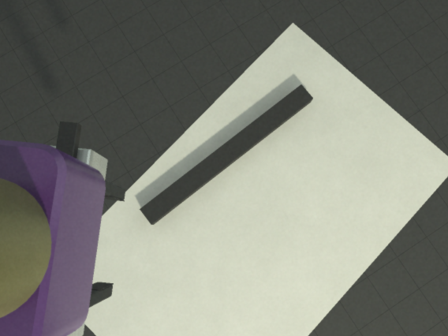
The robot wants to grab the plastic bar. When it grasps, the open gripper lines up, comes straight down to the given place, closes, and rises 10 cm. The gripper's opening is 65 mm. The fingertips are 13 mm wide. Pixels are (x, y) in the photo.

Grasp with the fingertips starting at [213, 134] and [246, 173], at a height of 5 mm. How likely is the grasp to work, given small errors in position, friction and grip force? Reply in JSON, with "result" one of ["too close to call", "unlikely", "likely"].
{"result": "likely"}
